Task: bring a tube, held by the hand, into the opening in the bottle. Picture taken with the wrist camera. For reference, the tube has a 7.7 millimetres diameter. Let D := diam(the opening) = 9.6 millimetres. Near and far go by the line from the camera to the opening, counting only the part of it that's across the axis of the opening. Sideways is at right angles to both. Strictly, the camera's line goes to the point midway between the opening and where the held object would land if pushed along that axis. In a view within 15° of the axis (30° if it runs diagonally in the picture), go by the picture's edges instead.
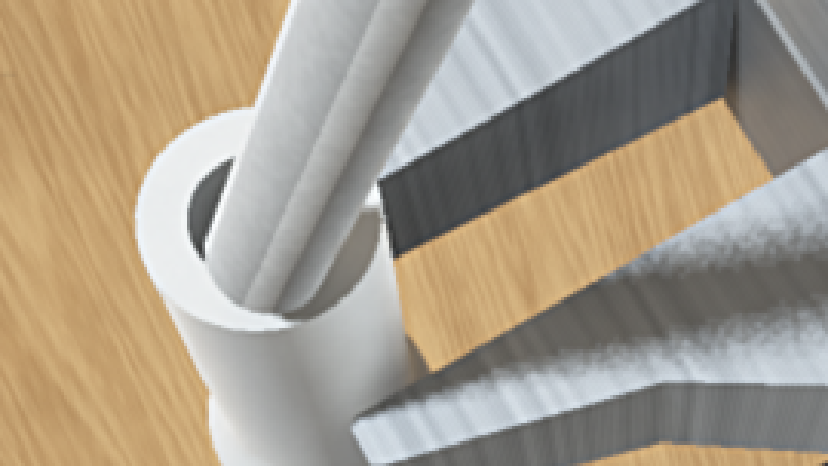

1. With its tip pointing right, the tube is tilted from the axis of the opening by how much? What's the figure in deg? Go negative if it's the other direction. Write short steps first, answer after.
Tip at [265, 258]
30 mm back along its center line: [363, 40]
If it were straight, that would be at [176, 0]
The difference has a component of 165.4 px right
At about 20.63 px/mm, that's 165.4 / 20.63 = 8.0 mm
Its tail end leans asin(8.0 / 30) = 15° that way, so its tip points left
So: -15
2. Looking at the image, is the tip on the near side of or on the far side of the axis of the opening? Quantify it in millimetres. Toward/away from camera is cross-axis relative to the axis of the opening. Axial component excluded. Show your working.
Tip at [265, 258], opening at [259, 217]
Gap along the axis ≈ 2.7 mm
Pushed straight in, it lands at [271, 275]
Its miss has a component of 58.9 px to the near side
Scale that way ≈ 13.88 px/mm
Offset = 58.9 / 13.88 = 4.2 mm
So: near side, 4.2 mm
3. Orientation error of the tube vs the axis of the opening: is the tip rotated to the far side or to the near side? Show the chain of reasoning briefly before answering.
Tip at [265, 258]
30 mm back along its center line: [363, 40]
If it were straight, that would be at [176, 0]
The difference has a component of 72.5 px to the near side
At about 18.35 px/mm, that's 72.5 / 18.35 = 4.0 mm
Its tail end leans asin(4.0 / 30) = 8° that way, so its tip points to the far side
So: far side
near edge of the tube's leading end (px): [281, 313]
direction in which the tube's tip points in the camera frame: [-0.37, 0.22, 0.90]
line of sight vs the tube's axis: 23 degrees
